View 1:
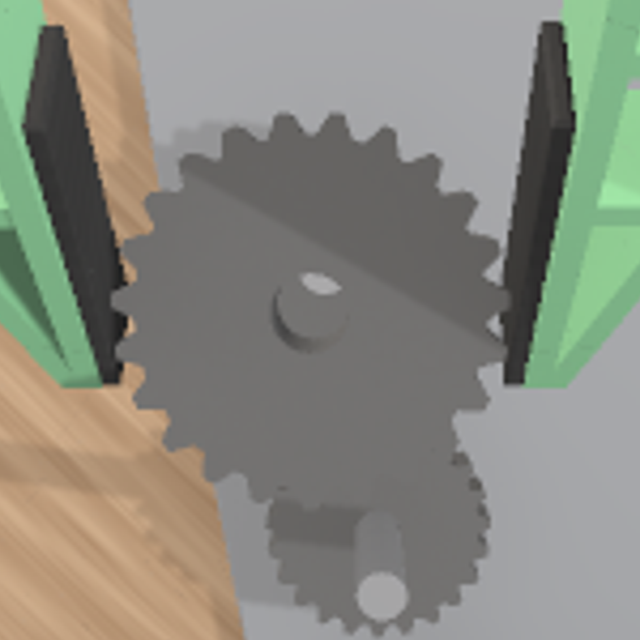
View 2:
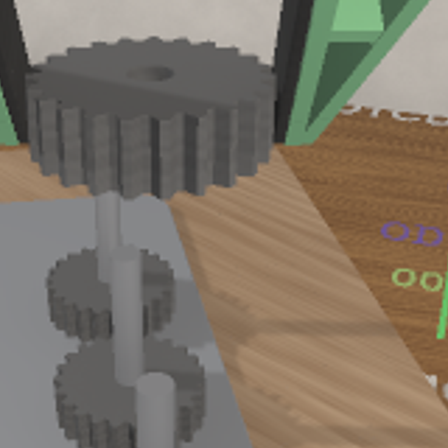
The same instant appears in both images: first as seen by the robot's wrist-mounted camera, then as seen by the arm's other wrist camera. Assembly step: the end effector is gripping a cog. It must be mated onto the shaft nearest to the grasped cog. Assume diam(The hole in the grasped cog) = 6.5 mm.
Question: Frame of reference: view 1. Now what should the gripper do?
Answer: It's lined up and straight, so guide it straight on.
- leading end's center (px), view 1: (313, 301)
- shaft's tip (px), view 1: (324, 268)
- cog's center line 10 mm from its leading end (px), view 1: (309, 313)
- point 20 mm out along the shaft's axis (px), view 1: (320, 281)
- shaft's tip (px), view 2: (155, 384)
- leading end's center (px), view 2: (150, 144)
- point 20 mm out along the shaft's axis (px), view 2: (153, 278)
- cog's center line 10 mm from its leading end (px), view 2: (150, 74)
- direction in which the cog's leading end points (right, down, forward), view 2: [0.00, 0.94, 0.35]
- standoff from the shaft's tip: 41.2 mm
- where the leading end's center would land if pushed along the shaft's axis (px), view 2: (155, 383)
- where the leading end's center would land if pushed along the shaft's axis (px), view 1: (325, 269)

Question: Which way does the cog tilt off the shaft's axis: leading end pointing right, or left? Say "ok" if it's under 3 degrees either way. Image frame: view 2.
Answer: ok
